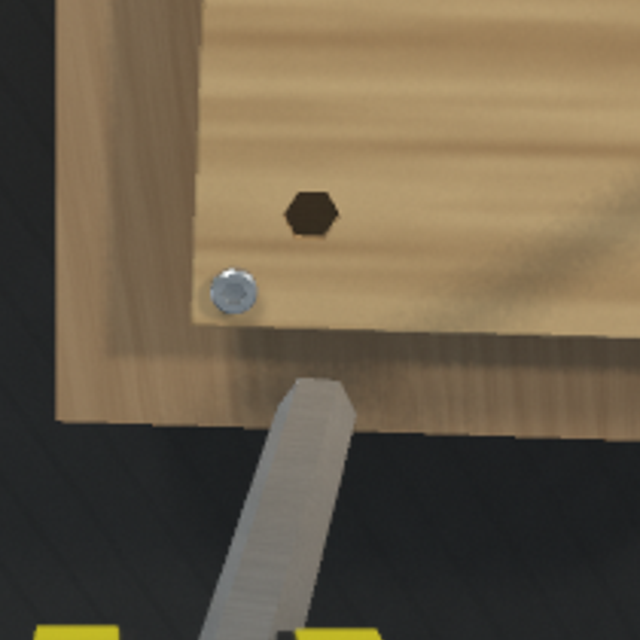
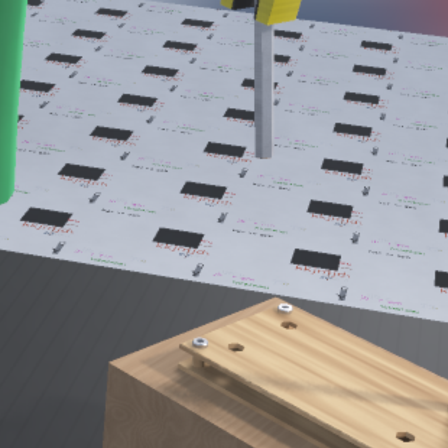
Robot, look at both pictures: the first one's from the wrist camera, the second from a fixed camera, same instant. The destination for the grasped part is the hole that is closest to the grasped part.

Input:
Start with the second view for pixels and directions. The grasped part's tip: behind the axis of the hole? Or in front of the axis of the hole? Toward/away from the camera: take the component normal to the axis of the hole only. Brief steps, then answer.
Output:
The second view: tip at x=264, y=156, hole at x=235, y=347
The first view: tip at x=317, y=408, hole at x=311, y=216
Let g be the gap along the axis, d the offset away from the second view's camera, and s the offset to the right in the second view
s ≈ 1.8 mm
In the second view it looks 68.9 mm out along the axis: 0.88 g + 0.47 d = 68.9
In the first view it looks 17.0 mm out along the axis: 0.3 g - 0.83 d - 0.48 s = 17.0
Solving: g = 75.3 mm, d = 5.7 mm
Answer: Behind
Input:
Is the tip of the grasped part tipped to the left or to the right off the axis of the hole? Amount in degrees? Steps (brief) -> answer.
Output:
Tip at x=264, y=156
30 mm back along its center line: x=264, y=73
If it were straight, that would be at x=274, y=75
The difference has a component of 10.6 px to the left
At about 2.89 px/mm, that's 10.6 / 2.89 = 3.7 mm
Its back end leans asin(3.7 / 30) = 7° that way, so its tip points to the right
Answer: Right, 7 deg
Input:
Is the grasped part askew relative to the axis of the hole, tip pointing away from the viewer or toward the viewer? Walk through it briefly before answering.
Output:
If it were straight, the grasped part would be seen about 70° from end-on
It's seen about 75° from end-on
Its back end leans 75 - 70 = 5° away from the viewer, so its tip points toward the viewer
Answer: Toward
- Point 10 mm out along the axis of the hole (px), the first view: x=314, y=240
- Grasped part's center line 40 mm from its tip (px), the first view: x=252, y=629
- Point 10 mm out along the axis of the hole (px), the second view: x=238, y=324
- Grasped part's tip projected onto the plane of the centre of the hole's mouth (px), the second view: x=241, y=341
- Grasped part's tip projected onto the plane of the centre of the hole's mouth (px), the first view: x=297, y=174
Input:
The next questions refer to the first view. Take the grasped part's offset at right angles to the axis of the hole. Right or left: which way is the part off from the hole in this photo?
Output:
It's off to the left.
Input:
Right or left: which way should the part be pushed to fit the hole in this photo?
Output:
It should be pushed to the right.
